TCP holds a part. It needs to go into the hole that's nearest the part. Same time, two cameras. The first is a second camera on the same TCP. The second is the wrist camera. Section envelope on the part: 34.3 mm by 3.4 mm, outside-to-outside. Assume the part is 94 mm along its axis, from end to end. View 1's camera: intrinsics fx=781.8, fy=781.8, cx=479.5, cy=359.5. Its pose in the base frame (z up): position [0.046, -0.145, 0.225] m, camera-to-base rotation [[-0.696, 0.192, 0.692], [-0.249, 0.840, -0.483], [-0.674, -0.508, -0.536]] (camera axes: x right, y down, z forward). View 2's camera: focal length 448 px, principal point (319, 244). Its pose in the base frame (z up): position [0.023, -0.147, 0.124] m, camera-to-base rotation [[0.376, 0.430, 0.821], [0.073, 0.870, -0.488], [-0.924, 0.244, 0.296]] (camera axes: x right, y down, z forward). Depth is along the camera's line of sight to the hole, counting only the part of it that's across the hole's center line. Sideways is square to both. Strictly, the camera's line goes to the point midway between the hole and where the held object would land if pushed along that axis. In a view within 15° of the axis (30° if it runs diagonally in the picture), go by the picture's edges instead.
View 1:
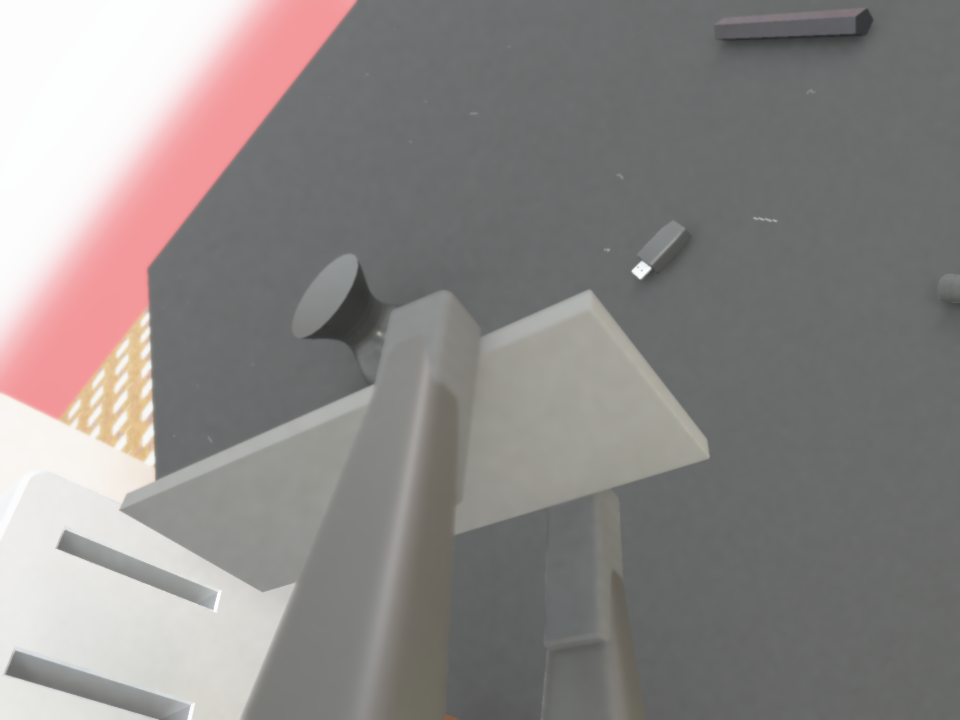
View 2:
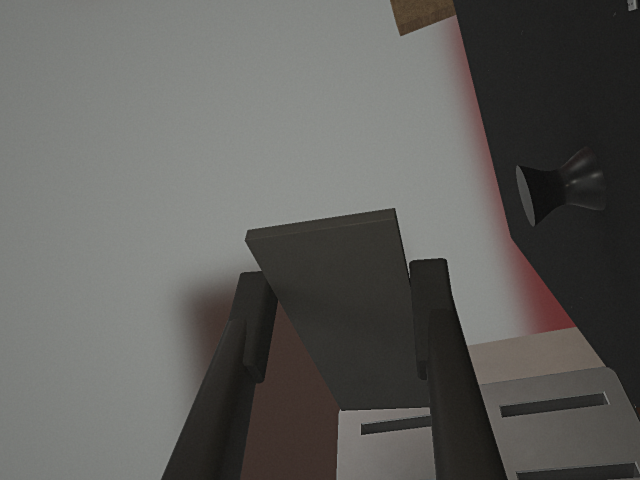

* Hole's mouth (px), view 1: (144, 571)
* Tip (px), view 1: (197, 546)
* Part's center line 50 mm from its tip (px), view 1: (399, 473)
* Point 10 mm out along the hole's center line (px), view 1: (170, 553)
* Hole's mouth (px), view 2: (403, 423)
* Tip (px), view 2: (387, 404)
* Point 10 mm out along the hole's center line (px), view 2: (396, 411)
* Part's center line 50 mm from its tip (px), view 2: (359, 331)
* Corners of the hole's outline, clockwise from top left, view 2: (361, 424), (447, 412), (448, 423), (362, 434)
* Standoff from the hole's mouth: 21.7 mm
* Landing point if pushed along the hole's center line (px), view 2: (403, 431)
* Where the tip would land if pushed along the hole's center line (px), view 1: (137, 585)
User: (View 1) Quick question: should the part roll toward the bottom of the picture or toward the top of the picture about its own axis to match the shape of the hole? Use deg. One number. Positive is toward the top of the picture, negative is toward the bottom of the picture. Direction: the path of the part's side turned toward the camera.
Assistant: -2
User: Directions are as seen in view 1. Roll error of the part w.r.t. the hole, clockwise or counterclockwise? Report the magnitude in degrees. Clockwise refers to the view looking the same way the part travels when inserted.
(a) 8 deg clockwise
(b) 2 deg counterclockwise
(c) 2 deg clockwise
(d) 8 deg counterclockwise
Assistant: c
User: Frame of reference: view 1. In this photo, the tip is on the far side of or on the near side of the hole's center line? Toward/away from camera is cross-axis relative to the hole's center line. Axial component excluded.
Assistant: Near side
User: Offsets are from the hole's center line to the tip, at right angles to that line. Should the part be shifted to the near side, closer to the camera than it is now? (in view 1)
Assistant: No
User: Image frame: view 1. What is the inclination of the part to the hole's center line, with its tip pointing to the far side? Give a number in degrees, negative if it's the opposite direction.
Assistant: 0
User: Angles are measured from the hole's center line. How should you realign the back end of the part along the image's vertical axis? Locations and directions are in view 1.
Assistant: Tilt it up
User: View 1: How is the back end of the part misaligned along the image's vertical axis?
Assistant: Tilted down
